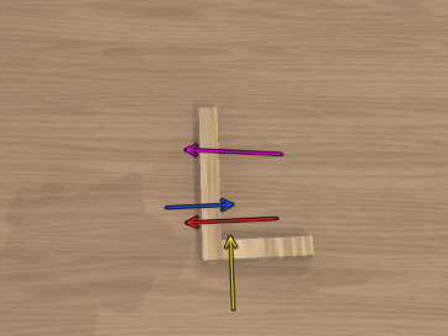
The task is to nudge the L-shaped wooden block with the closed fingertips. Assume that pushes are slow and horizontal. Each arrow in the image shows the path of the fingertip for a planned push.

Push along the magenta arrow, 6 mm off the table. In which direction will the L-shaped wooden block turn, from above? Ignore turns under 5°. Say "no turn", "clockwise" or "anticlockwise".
anticlockwise
